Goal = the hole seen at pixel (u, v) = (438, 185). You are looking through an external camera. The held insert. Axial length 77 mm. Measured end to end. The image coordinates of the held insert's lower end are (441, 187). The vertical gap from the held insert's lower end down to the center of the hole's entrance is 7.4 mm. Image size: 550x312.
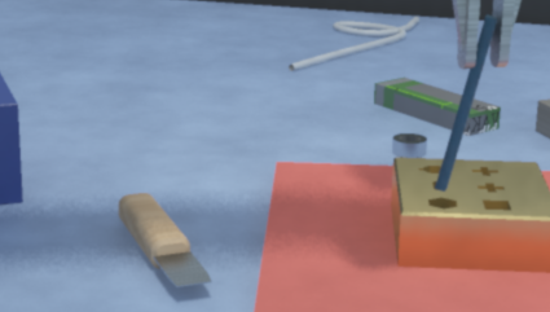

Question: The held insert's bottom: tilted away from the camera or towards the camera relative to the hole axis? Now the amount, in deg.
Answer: 5° towards
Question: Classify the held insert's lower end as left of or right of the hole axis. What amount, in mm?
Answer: 1.0 mm right
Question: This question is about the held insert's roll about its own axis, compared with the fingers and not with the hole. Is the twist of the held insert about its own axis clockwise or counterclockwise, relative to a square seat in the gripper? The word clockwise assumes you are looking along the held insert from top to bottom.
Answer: clockwise
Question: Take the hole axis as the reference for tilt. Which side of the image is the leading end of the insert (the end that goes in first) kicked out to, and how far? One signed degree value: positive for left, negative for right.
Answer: 12°
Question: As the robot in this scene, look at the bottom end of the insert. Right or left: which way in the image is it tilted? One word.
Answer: left
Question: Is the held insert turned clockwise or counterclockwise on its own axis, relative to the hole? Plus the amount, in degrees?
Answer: 13° clockwise
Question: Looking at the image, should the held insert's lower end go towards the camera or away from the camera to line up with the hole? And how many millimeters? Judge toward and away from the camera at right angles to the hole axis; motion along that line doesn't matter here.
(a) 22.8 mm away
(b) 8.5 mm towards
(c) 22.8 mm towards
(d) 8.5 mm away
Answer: a
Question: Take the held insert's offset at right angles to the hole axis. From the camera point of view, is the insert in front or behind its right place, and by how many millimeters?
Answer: In front, 22.8 mm
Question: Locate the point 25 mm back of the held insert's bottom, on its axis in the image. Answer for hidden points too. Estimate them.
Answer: (457, 133)
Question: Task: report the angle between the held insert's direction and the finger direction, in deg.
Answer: 13
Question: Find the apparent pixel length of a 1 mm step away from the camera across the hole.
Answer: 0.7
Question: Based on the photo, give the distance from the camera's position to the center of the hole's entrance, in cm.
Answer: 56.0 cm
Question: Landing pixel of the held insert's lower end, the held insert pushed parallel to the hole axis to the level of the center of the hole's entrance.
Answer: (440, 203)
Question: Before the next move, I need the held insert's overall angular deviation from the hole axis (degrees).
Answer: 13
